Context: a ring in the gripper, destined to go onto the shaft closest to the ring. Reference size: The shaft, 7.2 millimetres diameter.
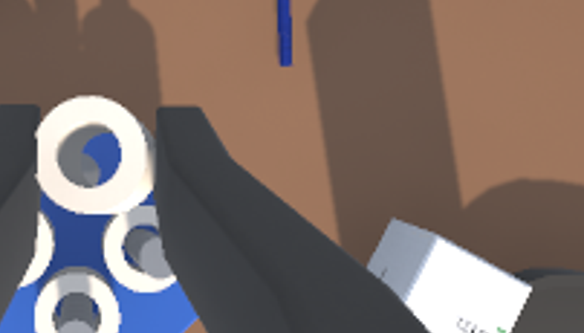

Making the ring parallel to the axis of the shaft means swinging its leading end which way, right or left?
Left

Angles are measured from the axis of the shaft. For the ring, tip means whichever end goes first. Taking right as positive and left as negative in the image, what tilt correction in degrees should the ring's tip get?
-10.4°

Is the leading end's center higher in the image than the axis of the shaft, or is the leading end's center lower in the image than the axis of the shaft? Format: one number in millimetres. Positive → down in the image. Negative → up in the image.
-2

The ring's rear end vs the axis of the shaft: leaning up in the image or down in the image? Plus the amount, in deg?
Up, 0.8°
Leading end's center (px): [108, 161]
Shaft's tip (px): [79, 173]
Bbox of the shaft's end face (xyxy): [60, 153, 99, 193]
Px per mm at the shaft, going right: 5.5
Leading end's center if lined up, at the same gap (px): [79, 172]
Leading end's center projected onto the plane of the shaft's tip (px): [108, 162]
